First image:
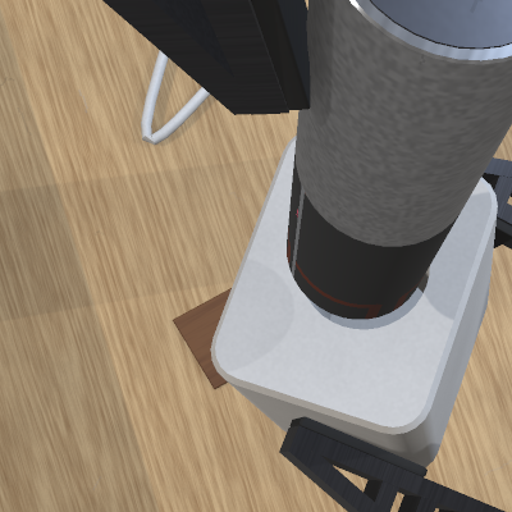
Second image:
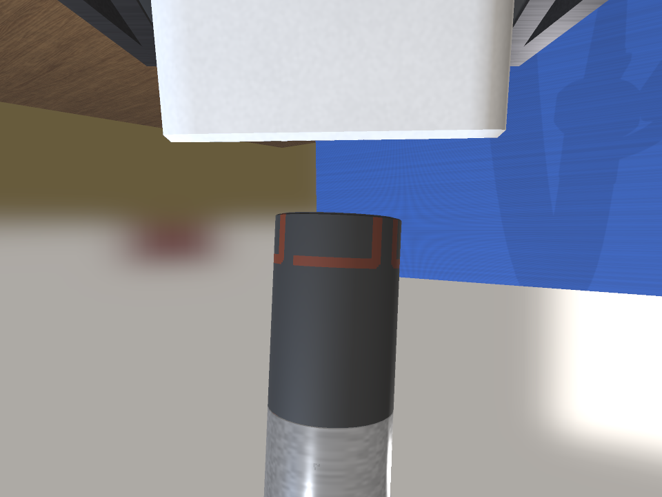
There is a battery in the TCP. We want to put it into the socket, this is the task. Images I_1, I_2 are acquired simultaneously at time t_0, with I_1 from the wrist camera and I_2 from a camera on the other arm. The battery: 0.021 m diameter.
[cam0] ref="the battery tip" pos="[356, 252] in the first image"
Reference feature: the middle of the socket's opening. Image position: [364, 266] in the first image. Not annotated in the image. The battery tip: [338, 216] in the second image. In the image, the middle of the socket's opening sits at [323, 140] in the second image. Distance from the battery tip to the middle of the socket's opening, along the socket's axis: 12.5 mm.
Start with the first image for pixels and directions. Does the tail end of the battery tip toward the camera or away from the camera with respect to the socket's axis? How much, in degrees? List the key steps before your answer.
Tip at [356, 252]
50 mm back along its center line: [413, 73]
If it were straight, that would be at [295, 56]
The difference has a component of 42.2 px toward the camera
At about 9.71 px/mm, that's 42.2 / 9.71 = 4.3 mm
Its tail end leans asin(4.3 / 50) = 5° that way, so its tip points away from the camera
Final answer: Toward, 5°

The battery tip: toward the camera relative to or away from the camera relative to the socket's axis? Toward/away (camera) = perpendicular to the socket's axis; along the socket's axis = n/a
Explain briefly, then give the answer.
The first image: tip at [356, 252], socket at [364, 266]
The second image: tip at [338, 216], socket at [323, 140]
Let g be the gap along the axis, d the offset away from the first image's camera, and s the offset to the right in the first image
s ≈ -0.6 mm
In the first image it looks 2.2 mm out along the axis: 0.36 g + 0.93 d = 2.2
In the second image it looks 12.5 mm out along the axis: 1.0 g = 12.5
Solving: g = 12.5 mm, d = -2.5 mm
Final answer: Toward

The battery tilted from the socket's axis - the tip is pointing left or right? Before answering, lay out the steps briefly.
Tip at [356, 252]
50 mm back along its center line: [413, 73]
If it were straight, that would be at [295, 56]
The difference has a component of 108.3 px right
At about 10.47 px/mm, that's 108.3 / 10.47 = 10.3 mm
Its tail end leans asin(10.3 / 50) = 12° that way, so its tip points left
Final answer: Left
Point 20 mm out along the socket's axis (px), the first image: [349, 216]
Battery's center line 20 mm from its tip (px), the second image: [333, 335]
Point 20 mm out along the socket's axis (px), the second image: [325, 258]
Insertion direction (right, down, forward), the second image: [-0.01, -0.97, -0.22]
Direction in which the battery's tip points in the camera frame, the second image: [0.04, -1.00, -0.01]
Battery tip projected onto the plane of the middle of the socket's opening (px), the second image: [337, 140]
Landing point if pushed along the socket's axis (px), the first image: [365, 280]

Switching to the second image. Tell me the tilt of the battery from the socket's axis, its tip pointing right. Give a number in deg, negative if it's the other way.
+3

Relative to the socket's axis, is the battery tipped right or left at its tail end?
Left
